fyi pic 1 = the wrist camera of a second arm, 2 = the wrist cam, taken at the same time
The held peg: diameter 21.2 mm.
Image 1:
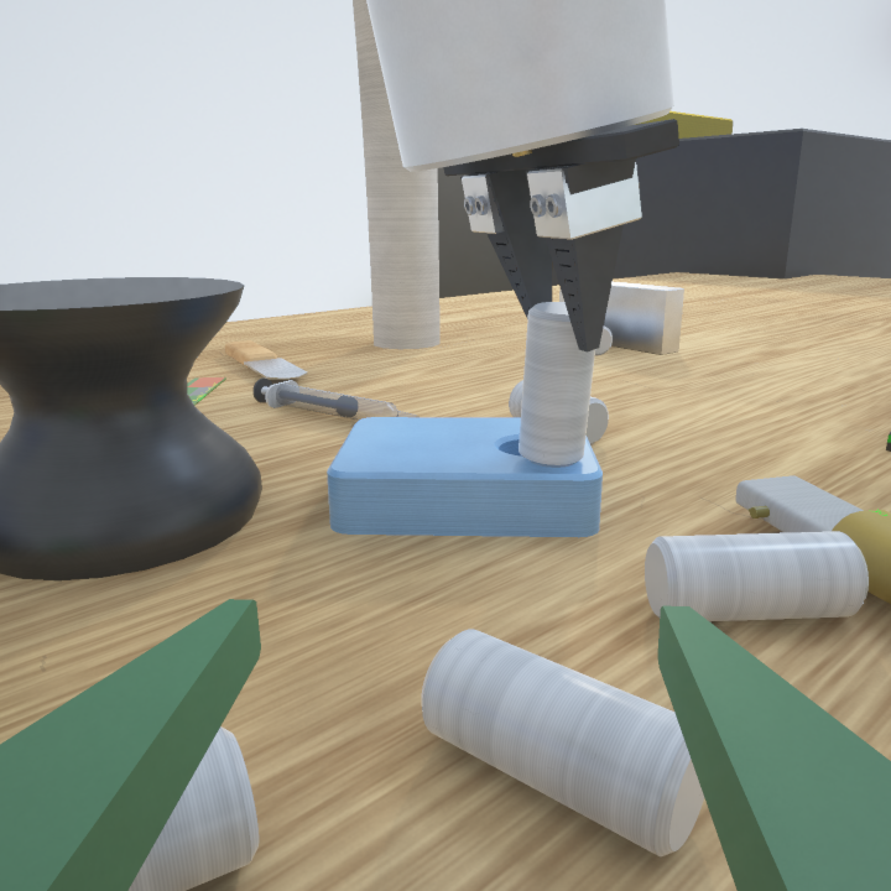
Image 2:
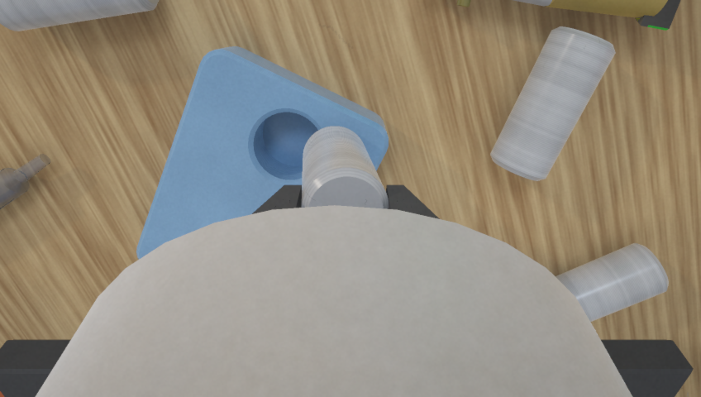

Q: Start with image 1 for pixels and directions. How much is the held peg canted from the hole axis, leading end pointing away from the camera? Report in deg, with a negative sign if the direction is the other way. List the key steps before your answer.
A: Leading end at (550, 456)
30 mm back along its center line: (558, 368)
If it were straight, that would be at (553, 365)
The difference has a component of 1.6 px nearer to the camera
At about 0.65 px/mm, that's 1.6 / 0.65 = 2.5 mm
Its tail end leans asin(2.5 / 30) = 5° that way, so its leading end points further from the camera
Answer: 5
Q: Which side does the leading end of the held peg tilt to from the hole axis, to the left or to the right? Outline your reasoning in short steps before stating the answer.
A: Leading end at (550, 456)
30 mm back along its center line: (558, 368)
If it were straight, that would be at (553, 365)
The difference has a component of 4.7 px to the right
At about 3.23 px/mm, that's 4.7 / 3.23 = 1.5 mm
Its tail end leans asin(1.5 / 30) = 3° that way, so its leading end points to the left
Answer: Left
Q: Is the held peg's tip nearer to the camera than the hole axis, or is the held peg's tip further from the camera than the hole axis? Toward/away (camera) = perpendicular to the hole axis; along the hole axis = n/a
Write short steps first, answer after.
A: Image 1: leading end at (550, 456), hole at (533, 444)
Image 2: leading end at (334, 155), hole at (287, 148)
Let g be the gap along the axis, d the offset away from image 1's camera, and s the offset to the right in image 1
s ≈ 6.0 mm
In image 1 it looks -3.6 mm out along the axis: 0.95 g + 0.3 d = -3.6
In image 2 it looks 14.9 mm across the axis (right is positive): -1.0 d + 0.02 s = 14.9
Solving: g = 0.9 mm, d = -14.8 mm
Answer: Nearer
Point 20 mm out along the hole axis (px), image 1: (534, 388)
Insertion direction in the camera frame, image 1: [0.01, 0.95, 0.31]
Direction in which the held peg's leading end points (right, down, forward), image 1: [-0.03, 0.92, 0.39]
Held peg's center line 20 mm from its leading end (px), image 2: (338, 174)
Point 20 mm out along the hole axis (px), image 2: (278, 165)
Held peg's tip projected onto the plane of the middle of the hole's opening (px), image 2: (334, 155)
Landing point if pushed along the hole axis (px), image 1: (550, 459)
